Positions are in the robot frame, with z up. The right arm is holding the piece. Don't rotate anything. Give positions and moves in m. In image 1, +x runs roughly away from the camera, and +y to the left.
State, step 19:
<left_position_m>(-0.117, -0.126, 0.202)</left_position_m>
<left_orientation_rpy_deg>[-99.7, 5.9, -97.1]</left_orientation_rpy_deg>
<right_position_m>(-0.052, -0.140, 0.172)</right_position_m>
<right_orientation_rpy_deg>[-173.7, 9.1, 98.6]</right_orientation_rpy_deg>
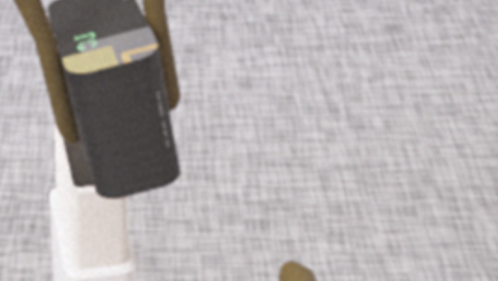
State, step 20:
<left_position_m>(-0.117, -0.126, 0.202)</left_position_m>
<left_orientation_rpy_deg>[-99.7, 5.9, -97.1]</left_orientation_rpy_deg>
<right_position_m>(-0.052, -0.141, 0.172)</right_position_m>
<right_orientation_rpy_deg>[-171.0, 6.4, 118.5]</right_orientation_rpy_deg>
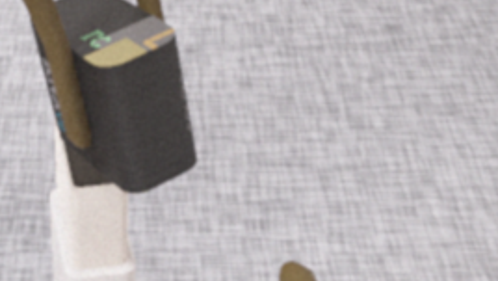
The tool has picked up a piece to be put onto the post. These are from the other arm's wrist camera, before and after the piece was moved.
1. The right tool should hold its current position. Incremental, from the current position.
(0.000, 0.000, 0.000)
